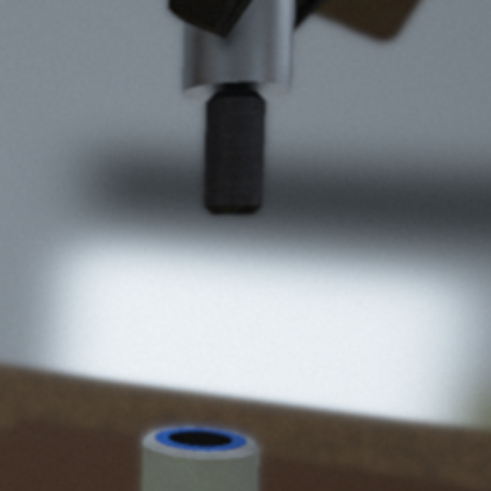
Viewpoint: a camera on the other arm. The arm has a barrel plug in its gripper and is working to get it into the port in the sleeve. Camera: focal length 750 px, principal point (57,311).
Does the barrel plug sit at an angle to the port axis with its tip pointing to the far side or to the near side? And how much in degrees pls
0°
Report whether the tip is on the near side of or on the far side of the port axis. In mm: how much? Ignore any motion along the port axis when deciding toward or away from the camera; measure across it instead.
1 mm to the near side
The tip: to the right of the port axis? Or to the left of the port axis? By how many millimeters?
2 mm right
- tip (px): (232,215)
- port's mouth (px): (200,438)
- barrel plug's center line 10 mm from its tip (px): (235,104)
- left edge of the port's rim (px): (167,437)
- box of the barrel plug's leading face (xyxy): [211, 214, 253, 216]
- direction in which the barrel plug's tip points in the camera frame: [-0.01, 1.00, 0.08]
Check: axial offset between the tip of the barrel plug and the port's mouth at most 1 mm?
no
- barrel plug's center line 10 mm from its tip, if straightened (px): (235,104)
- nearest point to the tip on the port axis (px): (205,216)
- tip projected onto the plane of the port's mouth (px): (226,442)
